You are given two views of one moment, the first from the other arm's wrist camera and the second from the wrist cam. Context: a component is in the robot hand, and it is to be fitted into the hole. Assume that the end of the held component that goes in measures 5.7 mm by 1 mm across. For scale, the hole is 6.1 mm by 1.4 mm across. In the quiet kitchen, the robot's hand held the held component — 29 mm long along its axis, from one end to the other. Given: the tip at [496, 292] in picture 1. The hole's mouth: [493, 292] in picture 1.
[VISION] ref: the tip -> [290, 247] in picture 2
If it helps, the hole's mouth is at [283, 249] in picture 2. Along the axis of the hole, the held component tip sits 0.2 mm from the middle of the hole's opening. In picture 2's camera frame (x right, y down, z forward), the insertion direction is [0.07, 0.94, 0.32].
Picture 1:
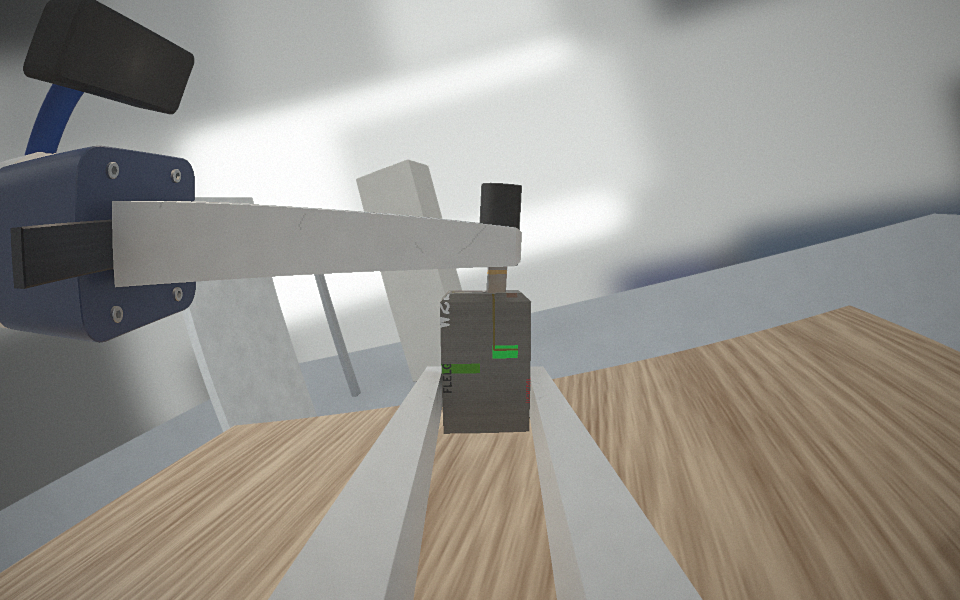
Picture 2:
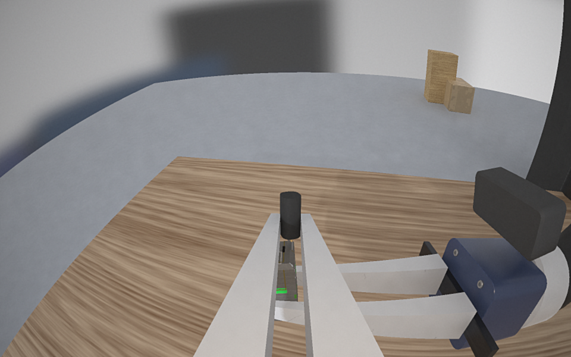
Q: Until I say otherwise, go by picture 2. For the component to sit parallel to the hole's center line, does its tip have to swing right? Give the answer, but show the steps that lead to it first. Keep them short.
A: Tip at [290, 247]
20 mm back along its center line: [290, 212]
If it were straight, that would be at [287, 213]
The difference has a component of 3.4 px right
At about 2.06 px/mm, that's 3.4 / 2.06 = 1.7 mm
Its rear end leans asin(1.7 / 20) = 5° that way, so its tip points left
Answer: yes
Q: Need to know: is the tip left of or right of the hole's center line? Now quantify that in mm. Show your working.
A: Tip at [290, 247], hole at [283, 249]
Gap along the axis ≈ 0.2 mm
Pushed straight in, it lands at [290, 248]
Its miss has a component of 6.5 px right
Scale that way ≈ 1.94 px/mm
Offset = 6.5 / 1.94 = 3.4 mm
Answer: right, 3.4 mm
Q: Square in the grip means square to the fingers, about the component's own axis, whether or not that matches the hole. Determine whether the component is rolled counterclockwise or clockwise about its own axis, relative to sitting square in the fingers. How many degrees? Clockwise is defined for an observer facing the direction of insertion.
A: counterclockwise, 19 degrees
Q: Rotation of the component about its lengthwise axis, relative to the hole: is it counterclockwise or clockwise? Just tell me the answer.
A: counterclockwise
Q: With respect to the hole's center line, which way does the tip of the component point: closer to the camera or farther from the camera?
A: closer
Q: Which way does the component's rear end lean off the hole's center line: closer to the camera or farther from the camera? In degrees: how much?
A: farther, 3 degrees
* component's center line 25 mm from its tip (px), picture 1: [500, 199]
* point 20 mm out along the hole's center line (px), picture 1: [492, 220]
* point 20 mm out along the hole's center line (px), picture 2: [280, 214]
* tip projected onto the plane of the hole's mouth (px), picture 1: [496, 293]
